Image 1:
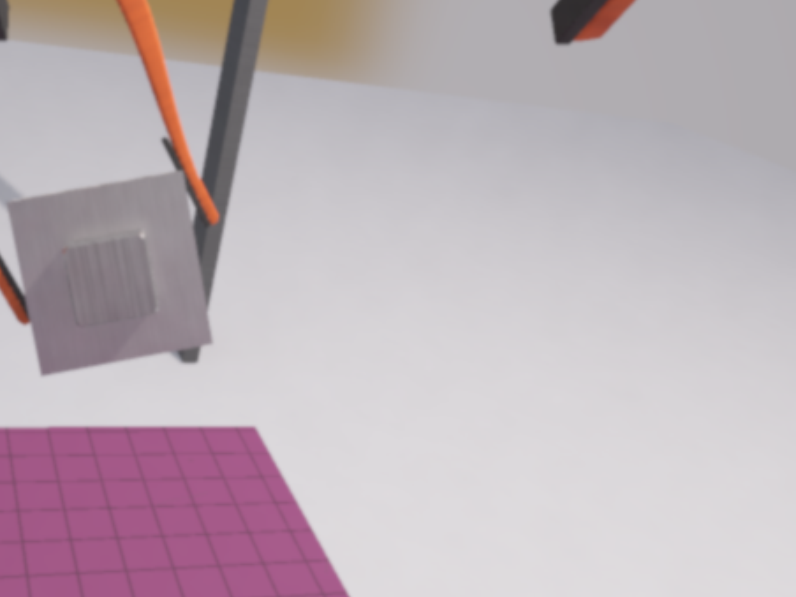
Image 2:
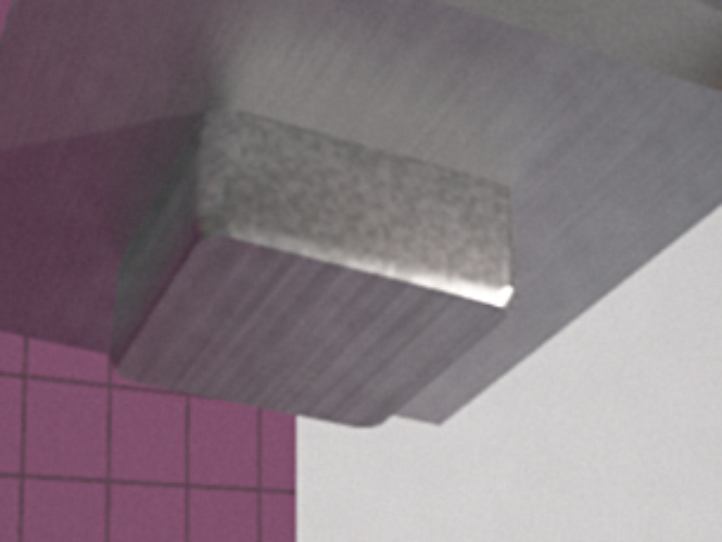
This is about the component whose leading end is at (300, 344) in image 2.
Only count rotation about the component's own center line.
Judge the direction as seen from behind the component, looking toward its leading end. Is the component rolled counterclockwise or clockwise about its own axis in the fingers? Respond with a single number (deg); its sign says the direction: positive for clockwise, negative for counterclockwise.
-17.4
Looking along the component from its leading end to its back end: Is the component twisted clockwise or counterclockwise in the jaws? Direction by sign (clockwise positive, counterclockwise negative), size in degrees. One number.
17.4
